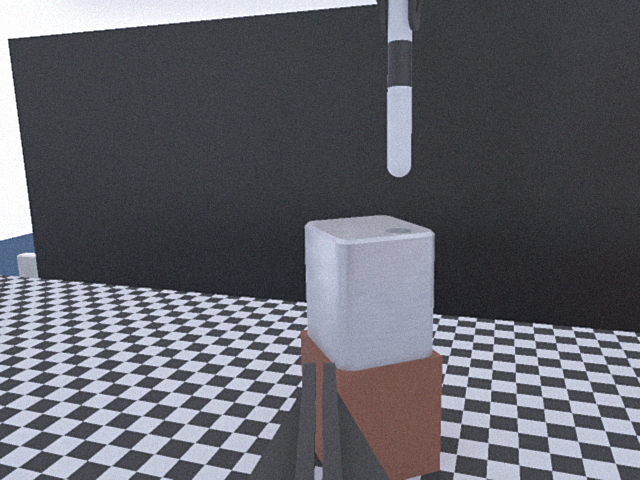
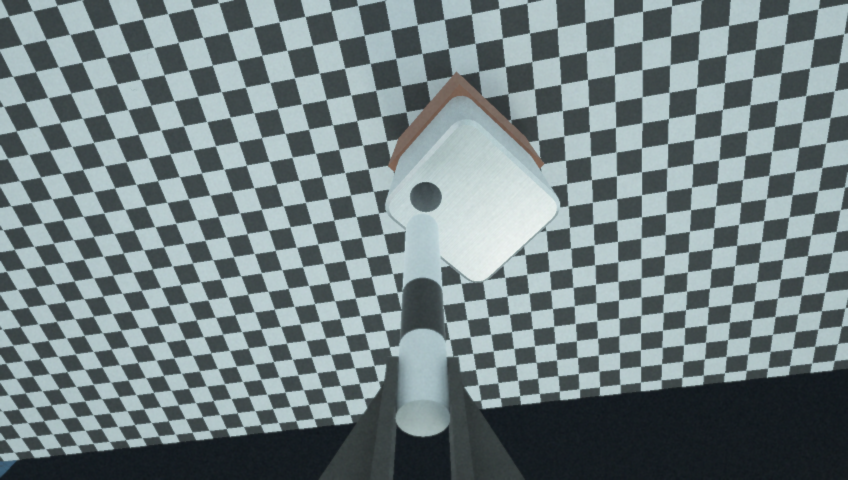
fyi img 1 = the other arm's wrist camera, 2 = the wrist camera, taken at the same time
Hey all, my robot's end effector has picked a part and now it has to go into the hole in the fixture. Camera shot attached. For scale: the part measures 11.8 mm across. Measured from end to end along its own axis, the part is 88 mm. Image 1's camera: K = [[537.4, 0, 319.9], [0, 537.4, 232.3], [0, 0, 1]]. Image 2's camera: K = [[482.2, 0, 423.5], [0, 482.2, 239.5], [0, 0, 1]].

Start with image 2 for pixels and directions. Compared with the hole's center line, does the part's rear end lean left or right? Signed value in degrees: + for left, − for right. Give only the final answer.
-3

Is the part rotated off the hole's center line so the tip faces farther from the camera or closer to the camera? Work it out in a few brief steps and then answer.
Tip at (422, 222)
50 mm back along its center line: (422, 307)
If it were straight, that would be at (415, 290)
The difference has a component of 16.1 px farther from the camera
At about 3.06 px/mm, that's 16.1 / 3.06 = 5.3 mm
Its rear end leans asin(5.3 / 50) = 6° that way, so its tip points closer to the camera
Final answer: Closer

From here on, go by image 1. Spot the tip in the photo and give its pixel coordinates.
(398, 176)

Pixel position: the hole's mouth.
(397, 230)

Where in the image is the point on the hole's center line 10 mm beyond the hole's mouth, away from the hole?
(397, 211)

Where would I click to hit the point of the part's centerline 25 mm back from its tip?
(399, 126)

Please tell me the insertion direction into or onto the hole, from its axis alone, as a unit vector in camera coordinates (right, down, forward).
[0.02, 0.98, 0.20]

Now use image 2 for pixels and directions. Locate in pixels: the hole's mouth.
(425, 197)

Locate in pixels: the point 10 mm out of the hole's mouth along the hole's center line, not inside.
(425, 205)

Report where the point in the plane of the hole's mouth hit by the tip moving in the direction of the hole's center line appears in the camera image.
(424, 196)

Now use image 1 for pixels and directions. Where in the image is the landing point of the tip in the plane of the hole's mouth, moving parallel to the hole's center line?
(398, 230)
